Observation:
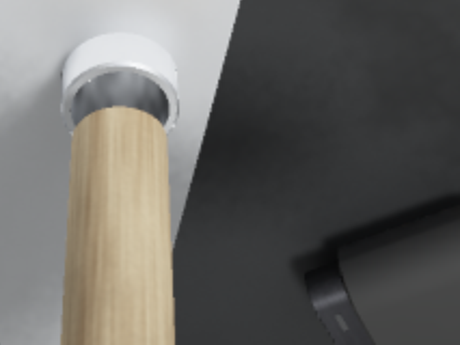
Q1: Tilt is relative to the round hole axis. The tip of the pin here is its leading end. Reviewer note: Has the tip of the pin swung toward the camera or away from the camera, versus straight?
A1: The tip has swung 4° toward the camera.
